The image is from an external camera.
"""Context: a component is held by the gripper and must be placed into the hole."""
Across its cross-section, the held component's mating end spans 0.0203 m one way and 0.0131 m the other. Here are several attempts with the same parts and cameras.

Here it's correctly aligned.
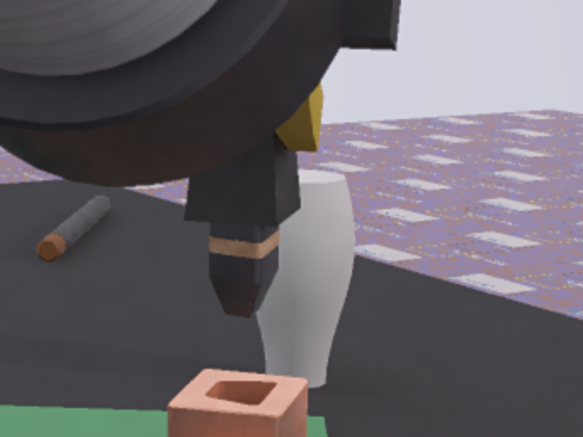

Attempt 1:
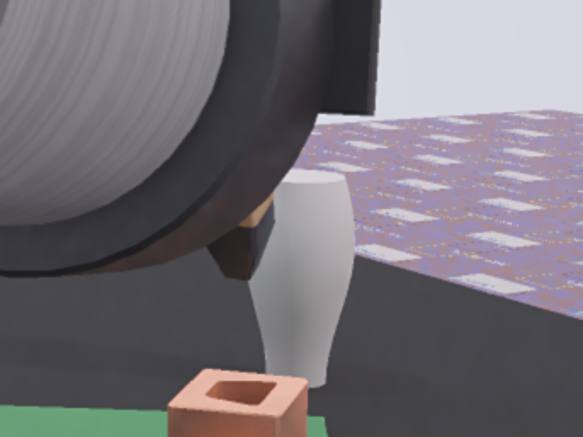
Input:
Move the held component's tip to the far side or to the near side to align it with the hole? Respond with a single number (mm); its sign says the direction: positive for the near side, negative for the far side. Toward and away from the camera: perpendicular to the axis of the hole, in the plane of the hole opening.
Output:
-5
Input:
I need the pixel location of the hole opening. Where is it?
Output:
x=239, y=391
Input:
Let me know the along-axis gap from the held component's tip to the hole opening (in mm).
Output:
29 mm

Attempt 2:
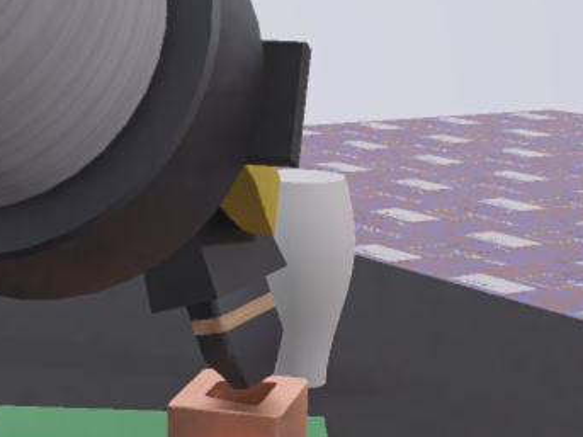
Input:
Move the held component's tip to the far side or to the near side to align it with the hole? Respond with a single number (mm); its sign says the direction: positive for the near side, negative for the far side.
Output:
2
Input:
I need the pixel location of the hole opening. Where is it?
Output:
x=239, y=391
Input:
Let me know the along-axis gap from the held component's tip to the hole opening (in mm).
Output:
2 mm

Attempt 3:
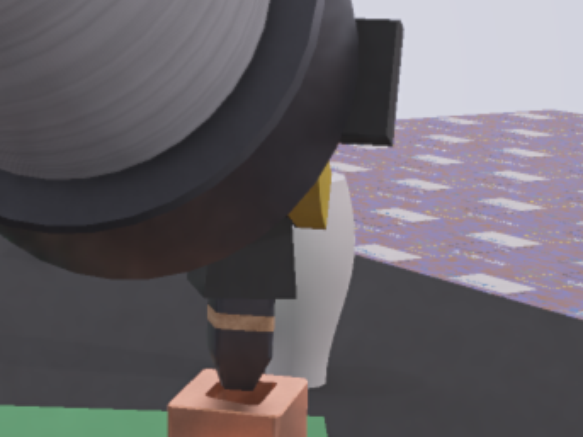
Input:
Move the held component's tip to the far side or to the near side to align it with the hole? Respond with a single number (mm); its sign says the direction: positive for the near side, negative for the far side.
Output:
2
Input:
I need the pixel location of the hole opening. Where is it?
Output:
x=239, y=391
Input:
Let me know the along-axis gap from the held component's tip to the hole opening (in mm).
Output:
0 mm

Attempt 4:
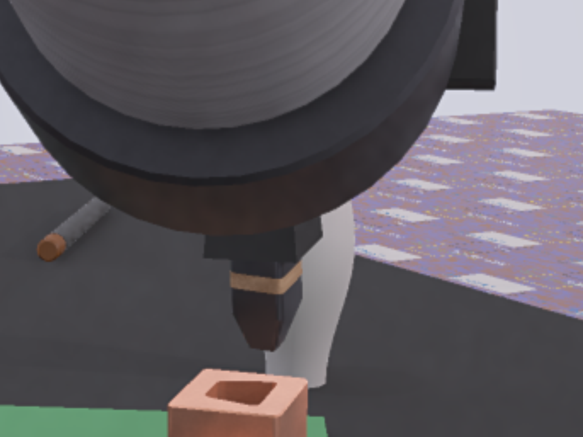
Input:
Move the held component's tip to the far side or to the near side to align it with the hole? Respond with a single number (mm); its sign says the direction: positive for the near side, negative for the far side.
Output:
-3
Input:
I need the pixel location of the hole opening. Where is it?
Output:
x=239, y=391
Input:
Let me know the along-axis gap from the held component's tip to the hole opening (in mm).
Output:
12 mm

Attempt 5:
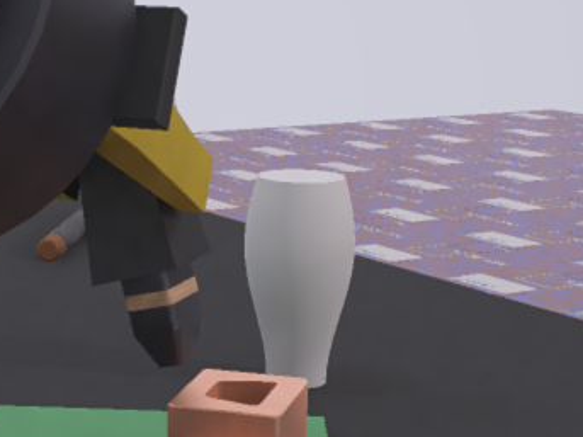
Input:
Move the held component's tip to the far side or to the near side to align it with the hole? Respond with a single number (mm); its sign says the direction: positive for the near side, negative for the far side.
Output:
8
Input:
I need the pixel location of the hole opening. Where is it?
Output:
x=239, y=391
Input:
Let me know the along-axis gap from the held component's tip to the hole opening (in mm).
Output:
4 mm

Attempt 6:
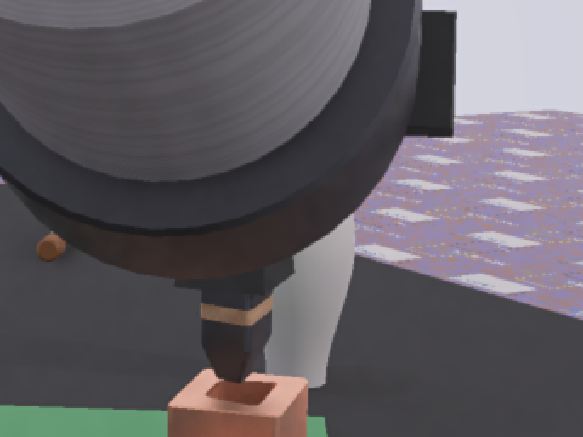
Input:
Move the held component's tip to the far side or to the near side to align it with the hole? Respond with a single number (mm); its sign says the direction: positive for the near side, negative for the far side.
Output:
2
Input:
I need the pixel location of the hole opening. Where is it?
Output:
x=239, y=391
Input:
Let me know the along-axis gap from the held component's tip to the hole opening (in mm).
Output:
3 mm

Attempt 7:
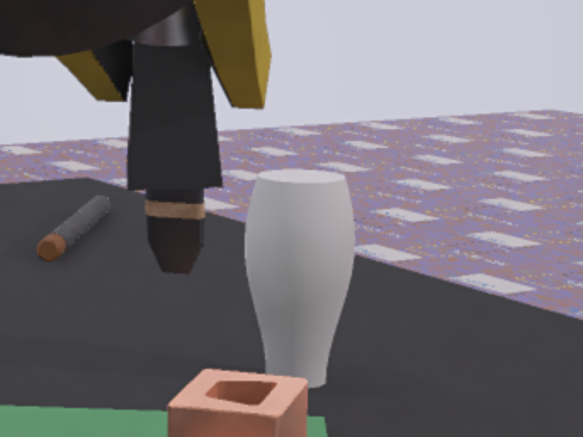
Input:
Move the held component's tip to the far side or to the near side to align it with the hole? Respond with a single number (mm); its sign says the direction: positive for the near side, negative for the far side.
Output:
1
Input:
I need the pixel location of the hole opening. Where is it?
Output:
x=239, y=391
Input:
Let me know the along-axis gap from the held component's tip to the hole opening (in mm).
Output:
28 mm
